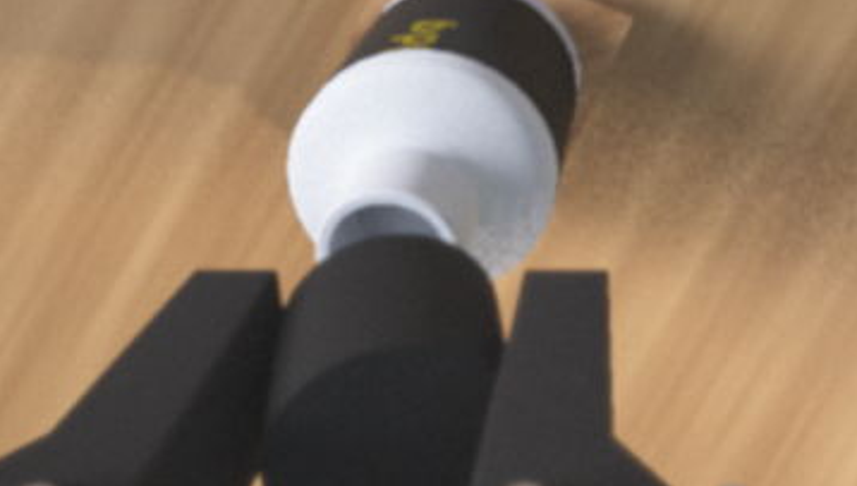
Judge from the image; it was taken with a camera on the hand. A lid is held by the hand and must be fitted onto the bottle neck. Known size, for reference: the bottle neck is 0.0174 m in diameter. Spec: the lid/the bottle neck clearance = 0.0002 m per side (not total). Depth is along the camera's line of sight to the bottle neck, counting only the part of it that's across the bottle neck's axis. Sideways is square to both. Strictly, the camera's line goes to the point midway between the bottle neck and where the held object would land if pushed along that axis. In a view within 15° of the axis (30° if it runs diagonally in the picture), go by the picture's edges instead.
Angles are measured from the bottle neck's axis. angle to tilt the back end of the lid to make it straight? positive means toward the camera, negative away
-7°

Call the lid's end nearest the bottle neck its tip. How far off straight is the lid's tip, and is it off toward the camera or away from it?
7°, away from the camera

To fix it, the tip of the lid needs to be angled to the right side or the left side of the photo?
It needs to be angled to the right side.

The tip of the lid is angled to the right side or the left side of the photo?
It is angled to the left side.

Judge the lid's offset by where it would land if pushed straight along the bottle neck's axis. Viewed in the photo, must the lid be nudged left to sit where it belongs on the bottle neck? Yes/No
Yes

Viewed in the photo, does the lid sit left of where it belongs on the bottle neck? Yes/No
No

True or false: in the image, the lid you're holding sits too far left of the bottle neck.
False
